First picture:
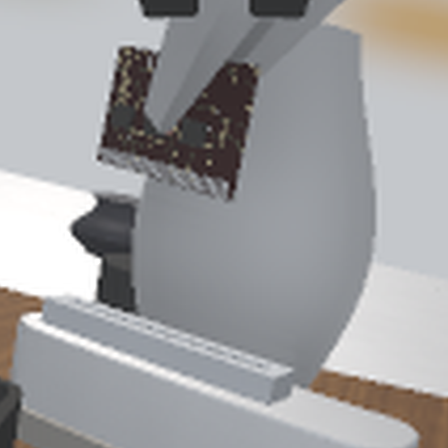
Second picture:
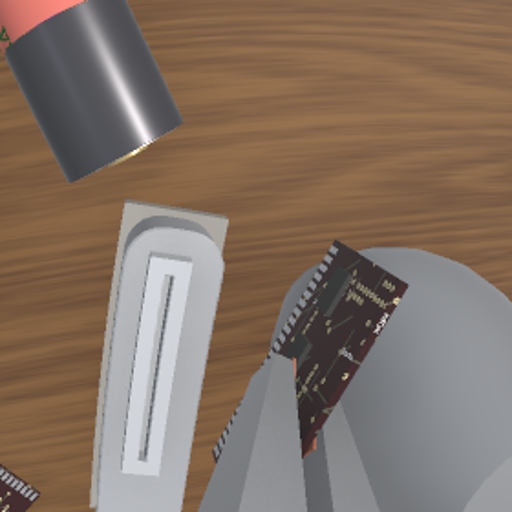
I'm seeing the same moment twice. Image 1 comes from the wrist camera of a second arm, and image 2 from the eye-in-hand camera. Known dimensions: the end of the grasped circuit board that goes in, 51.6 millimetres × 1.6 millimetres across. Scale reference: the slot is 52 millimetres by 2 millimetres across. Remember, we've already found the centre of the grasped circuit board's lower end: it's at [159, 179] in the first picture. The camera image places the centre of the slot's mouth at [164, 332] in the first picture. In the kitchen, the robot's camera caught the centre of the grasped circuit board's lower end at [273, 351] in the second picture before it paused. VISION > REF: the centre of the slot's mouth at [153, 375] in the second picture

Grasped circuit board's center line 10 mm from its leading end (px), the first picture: [167, 139]
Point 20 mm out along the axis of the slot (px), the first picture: [181, 243]
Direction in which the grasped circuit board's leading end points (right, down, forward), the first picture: [-0.20, 0.98, 0.08]
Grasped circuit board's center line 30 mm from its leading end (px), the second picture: [318, 421]
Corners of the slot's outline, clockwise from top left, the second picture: [164, 276], [172, 278], [145, 461], [138, 460]
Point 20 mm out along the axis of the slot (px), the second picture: [157, 412]
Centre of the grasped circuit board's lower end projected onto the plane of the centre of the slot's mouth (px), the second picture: [246, 306]
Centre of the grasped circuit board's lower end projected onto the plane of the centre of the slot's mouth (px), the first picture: [137, 298]

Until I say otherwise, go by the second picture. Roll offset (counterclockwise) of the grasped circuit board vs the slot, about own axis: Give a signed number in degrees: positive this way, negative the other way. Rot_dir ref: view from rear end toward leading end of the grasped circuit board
-18

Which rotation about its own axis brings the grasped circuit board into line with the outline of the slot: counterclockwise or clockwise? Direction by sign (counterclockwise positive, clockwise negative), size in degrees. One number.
18

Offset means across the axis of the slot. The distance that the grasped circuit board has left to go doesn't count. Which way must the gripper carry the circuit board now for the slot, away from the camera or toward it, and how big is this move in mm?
Away from the camera, 10.4 mm.

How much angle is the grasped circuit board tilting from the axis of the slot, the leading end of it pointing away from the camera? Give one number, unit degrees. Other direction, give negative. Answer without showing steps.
0

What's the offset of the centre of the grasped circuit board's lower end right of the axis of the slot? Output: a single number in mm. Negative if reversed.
27.6

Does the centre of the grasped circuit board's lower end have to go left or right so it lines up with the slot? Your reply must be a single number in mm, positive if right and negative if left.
-27.6
